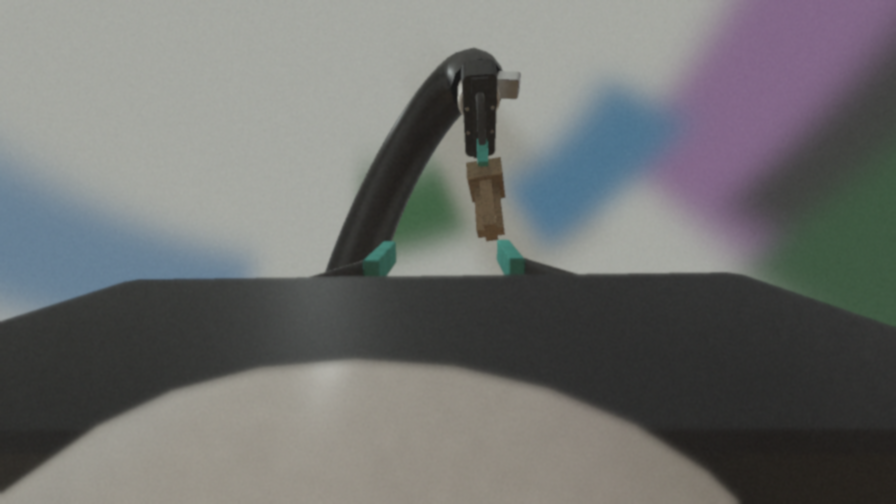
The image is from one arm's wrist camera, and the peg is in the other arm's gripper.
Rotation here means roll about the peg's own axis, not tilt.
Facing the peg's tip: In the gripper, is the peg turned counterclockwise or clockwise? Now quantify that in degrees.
7° counterclockwise

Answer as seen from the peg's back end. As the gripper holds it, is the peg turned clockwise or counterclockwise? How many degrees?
7° clockwise
